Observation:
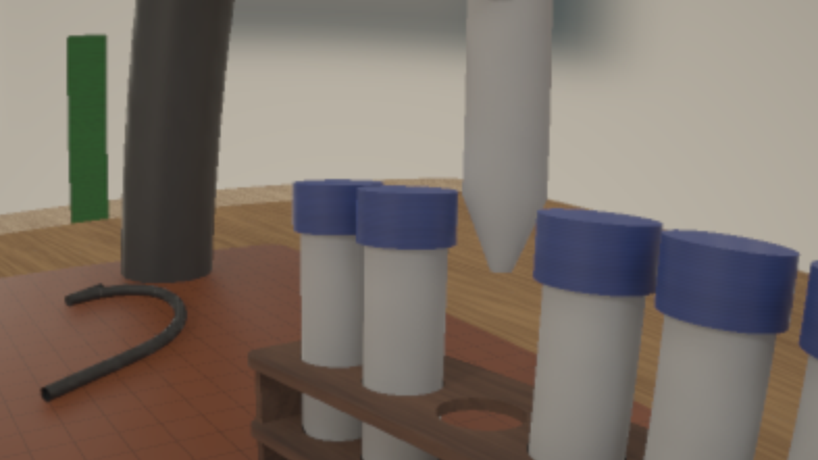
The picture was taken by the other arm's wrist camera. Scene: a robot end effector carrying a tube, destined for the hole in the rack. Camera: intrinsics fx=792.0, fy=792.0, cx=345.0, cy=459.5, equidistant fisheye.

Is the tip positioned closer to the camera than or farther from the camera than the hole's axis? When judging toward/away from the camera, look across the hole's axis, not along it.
Farther
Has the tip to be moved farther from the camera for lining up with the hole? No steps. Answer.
No
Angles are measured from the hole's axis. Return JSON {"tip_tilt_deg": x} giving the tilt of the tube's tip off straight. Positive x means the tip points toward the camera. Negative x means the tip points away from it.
{"tip_tilt_deg": 5.7}
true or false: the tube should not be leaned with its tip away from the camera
false
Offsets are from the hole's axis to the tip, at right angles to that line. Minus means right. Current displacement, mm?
-2.4 mm
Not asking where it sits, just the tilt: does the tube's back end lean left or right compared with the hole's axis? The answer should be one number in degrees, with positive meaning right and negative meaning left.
0.0
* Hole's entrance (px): (481, 413)
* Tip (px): (501, 272)
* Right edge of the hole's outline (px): (527, 417)
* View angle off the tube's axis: 85.8°
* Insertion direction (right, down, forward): [0.00, 0.91, 0.41]
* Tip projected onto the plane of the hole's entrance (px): (493, 389)
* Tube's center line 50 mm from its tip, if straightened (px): (509, 55)
